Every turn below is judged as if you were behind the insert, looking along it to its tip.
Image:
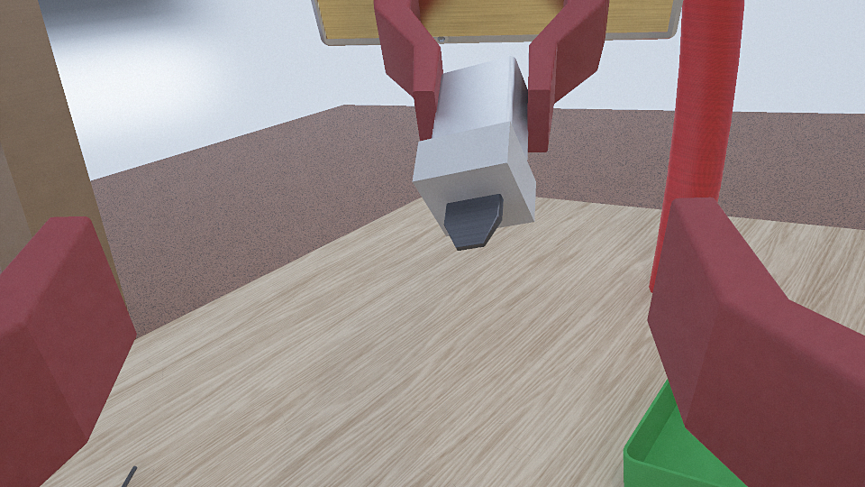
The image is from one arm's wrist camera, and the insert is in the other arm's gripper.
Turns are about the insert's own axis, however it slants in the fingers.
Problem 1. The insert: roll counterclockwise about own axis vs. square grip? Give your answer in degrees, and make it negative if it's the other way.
-17
